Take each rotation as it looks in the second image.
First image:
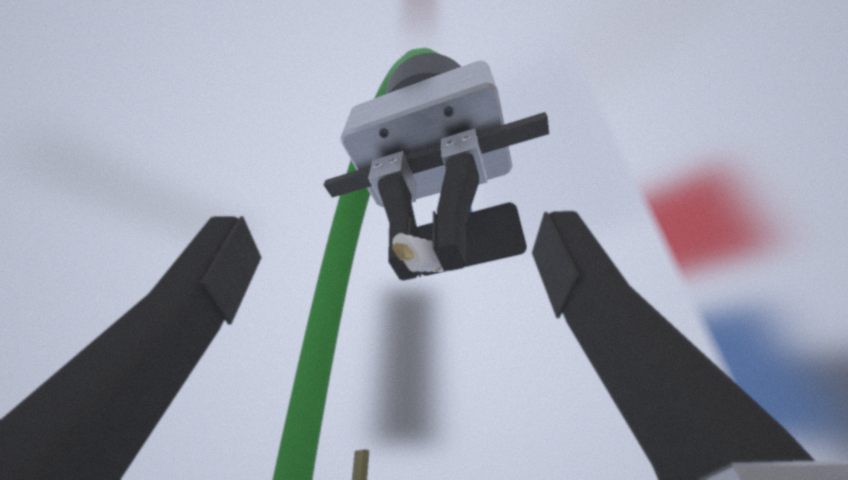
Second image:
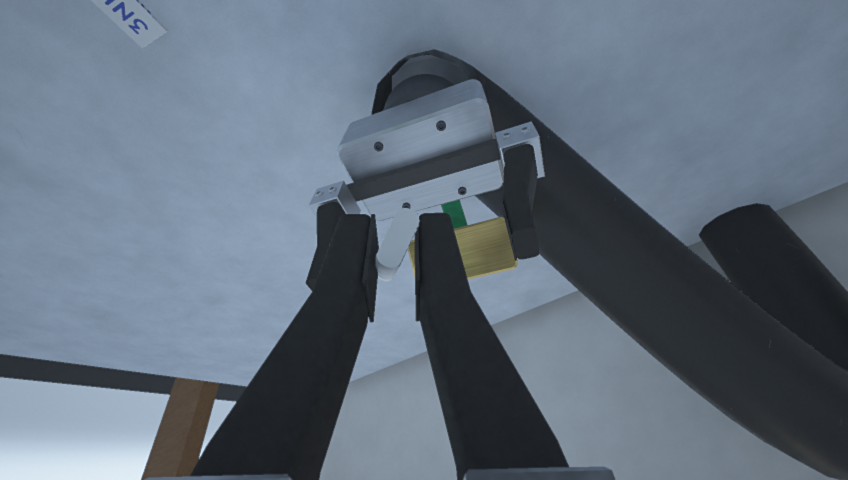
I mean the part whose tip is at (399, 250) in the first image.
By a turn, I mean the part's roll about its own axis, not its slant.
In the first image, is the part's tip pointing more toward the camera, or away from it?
Toward

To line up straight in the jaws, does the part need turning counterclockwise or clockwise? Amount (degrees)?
25° counterclockwise
